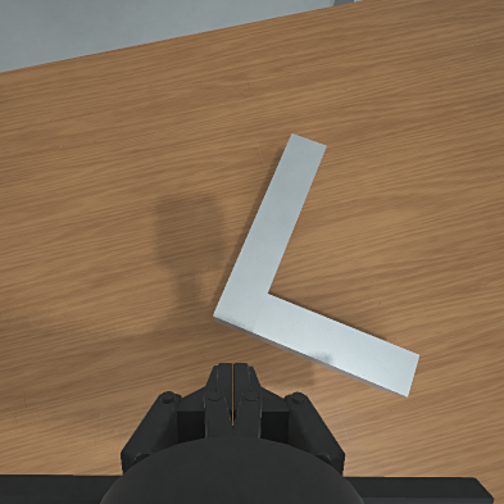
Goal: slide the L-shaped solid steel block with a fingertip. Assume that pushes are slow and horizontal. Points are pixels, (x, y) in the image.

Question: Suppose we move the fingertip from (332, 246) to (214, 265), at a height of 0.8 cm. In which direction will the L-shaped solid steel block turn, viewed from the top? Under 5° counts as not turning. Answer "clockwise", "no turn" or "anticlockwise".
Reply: anticlockwise
